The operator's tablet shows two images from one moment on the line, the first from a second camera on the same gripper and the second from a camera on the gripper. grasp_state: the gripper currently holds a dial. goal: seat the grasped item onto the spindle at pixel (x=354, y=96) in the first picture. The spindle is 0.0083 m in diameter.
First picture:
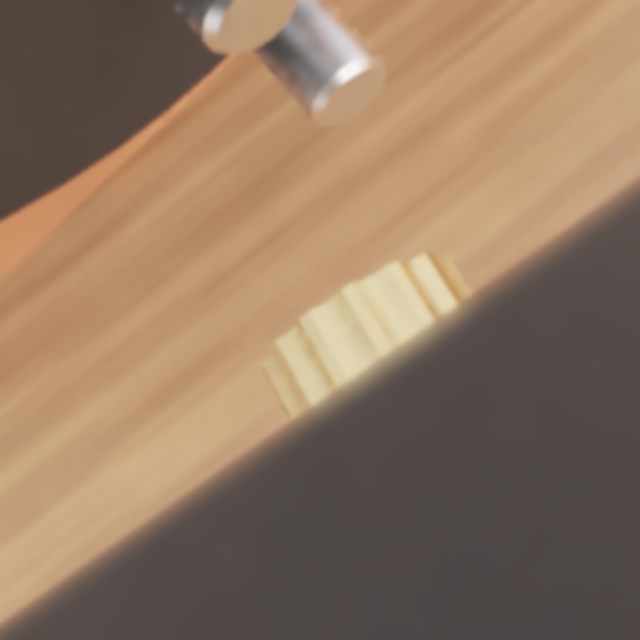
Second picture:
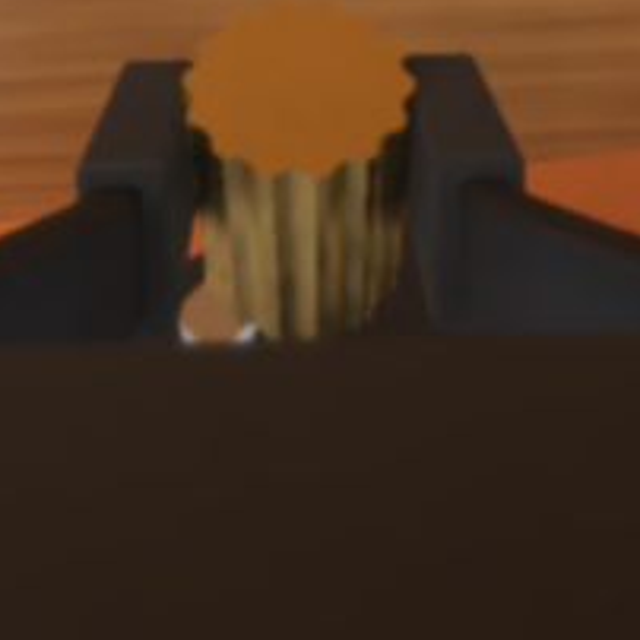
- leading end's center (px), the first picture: [359, 315]
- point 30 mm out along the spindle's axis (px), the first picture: [584, 353]
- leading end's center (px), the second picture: [301, 249]
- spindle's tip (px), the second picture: [218, 311]
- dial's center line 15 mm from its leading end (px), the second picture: [299, 137]
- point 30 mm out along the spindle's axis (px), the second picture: [144, 123]
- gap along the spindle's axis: 0.017 m
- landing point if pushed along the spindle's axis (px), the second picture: [329, 345]
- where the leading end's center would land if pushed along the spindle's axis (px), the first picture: [241, 170]

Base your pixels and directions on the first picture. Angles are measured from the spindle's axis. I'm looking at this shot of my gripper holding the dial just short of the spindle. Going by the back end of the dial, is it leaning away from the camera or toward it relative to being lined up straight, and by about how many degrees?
Away from the camera, 2°

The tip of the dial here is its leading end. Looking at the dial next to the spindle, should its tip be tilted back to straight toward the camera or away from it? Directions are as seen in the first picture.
Its tip should be tilted back away from the camera.

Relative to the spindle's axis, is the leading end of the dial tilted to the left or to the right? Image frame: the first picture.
right

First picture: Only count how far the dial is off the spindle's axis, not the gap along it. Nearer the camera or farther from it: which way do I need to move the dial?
Farther from it.

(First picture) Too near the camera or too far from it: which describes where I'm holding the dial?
Too near the camera.

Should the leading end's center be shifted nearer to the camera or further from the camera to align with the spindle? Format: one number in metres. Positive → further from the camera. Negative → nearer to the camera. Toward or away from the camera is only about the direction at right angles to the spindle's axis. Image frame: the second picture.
0.008

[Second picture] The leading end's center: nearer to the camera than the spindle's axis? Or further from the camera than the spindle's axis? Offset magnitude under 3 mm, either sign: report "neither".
nearer
